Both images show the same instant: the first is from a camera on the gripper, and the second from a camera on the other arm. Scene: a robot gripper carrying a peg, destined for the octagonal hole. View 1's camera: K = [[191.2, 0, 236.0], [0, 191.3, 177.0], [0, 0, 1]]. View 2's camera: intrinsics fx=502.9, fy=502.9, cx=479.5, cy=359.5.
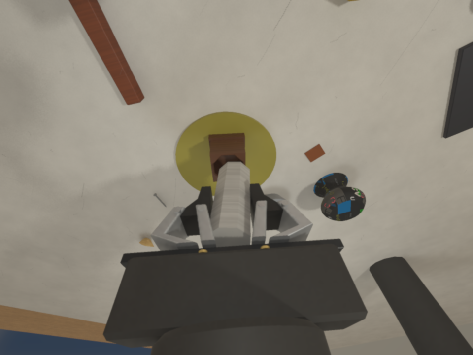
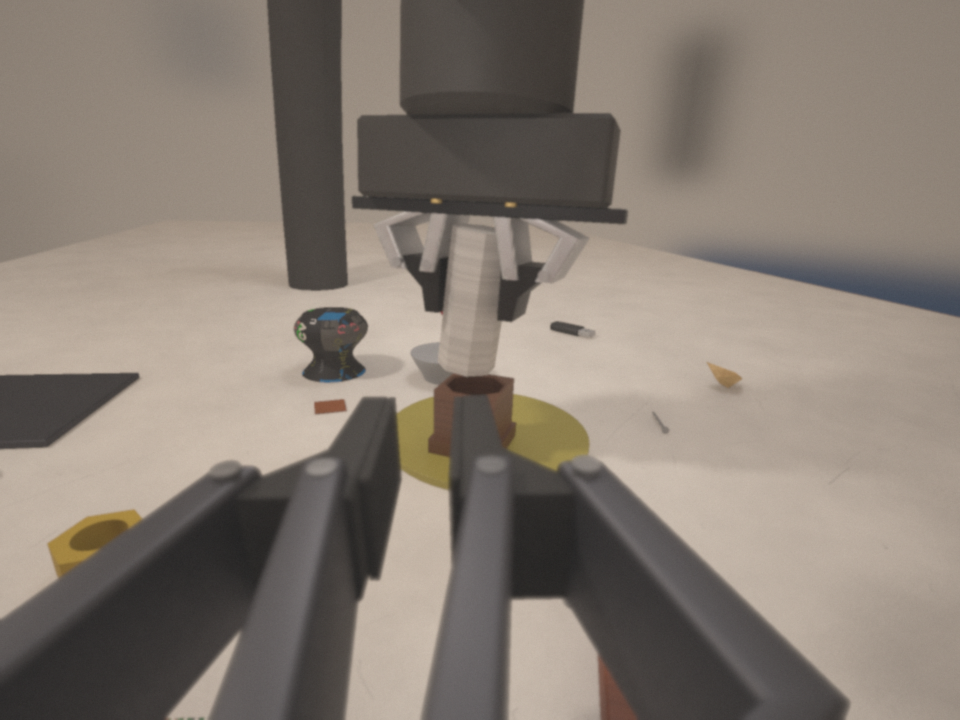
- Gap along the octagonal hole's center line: 9.3 mm
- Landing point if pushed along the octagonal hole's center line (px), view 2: [465, 381]

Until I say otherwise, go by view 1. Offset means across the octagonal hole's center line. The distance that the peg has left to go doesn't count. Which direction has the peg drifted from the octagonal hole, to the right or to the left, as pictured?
It has drifted to the right.
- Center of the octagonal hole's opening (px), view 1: [228, 168]
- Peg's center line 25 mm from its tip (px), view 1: [233, 194]

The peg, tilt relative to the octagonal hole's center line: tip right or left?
Right

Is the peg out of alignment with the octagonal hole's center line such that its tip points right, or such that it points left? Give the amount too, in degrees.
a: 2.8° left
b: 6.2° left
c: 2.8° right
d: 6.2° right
d
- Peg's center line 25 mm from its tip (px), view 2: [472, 316]
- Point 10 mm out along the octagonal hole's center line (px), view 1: [228, 174]
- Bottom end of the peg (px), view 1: [234, 174]
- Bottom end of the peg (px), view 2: [466, 364]
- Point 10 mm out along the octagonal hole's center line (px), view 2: [476, 364]
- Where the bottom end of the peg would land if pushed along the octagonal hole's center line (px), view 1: [234, 167]
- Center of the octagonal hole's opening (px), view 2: [475, 383]

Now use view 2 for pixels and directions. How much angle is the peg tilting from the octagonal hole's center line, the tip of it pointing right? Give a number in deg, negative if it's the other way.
-5.6

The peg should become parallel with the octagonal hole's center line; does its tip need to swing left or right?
Right
